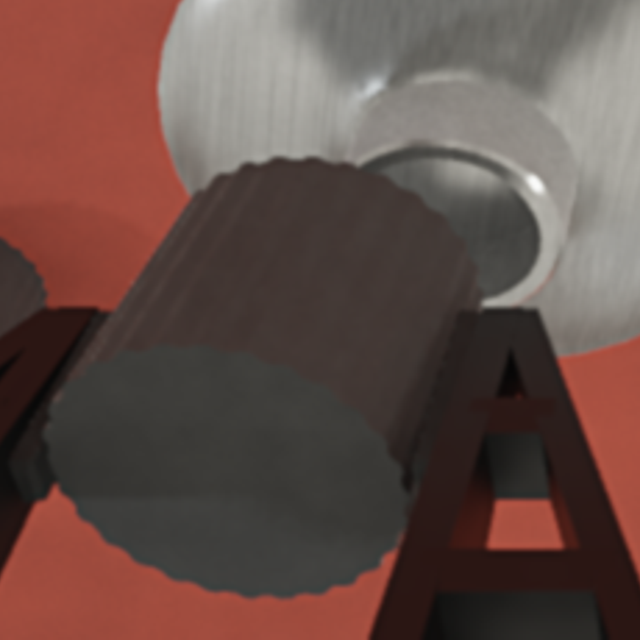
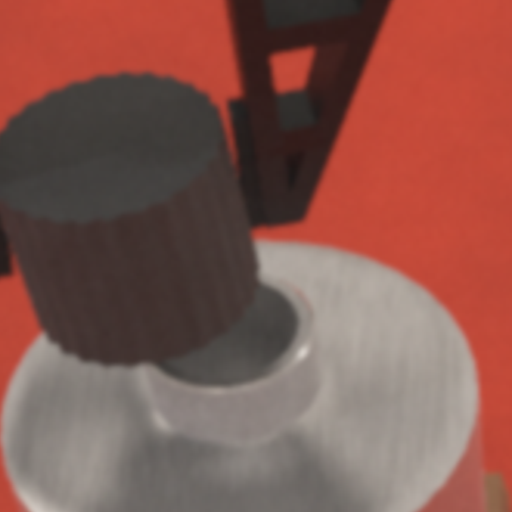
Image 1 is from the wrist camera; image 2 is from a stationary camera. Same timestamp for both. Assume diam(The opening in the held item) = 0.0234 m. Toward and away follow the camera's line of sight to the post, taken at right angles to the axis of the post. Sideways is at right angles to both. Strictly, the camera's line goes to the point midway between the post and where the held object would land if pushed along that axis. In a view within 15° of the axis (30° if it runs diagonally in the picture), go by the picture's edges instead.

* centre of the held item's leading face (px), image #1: [329, 280]
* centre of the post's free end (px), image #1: [444, 233]
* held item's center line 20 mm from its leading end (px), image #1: [239, 454]
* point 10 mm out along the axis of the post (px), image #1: [420, 310]
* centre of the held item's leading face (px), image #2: [148, 289]
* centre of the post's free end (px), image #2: [226, 327]
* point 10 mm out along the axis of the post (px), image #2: [215, 269]
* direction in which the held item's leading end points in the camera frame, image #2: [0.10, 0.66, 0.75]
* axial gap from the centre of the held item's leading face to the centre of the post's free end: 0.008 m
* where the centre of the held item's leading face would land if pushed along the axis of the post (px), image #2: [158, 333]
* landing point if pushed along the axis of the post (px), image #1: [352, 222]
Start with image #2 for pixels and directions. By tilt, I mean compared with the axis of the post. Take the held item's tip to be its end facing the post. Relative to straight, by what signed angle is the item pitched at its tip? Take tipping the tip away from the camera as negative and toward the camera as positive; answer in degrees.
+2°
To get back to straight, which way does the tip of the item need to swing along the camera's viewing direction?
Away from the camera
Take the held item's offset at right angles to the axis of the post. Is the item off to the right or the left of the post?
It's off to the left.
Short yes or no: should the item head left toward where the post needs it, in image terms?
No
